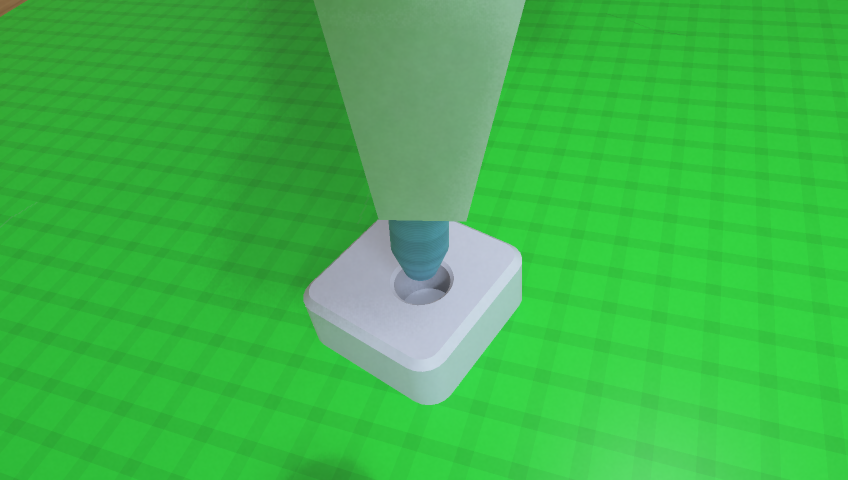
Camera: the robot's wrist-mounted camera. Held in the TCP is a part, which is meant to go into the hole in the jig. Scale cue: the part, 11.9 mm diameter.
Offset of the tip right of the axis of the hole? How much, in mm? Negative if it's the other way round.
0.3
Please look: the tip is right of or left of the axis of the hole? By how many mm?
Right, 0.3 mm
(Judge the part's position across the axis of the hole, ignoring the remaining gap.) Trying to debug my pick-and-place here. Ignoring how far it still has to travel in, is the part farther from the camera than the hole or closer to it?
Closer
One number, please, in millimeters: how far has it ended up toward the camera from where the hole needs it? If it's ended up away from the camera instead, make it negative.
+3.0 mm
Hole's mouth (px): (421, 279)
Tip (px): (420, 268)
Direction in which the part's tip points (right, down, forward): [0.02, 0.72, 0.69]
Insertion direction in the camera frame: [0.11, 0.69, 0.71]
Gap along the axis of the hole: 7.0 mm
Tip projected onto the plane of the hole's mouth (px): (424, 289)
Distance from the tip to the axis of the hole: 3.0 mm
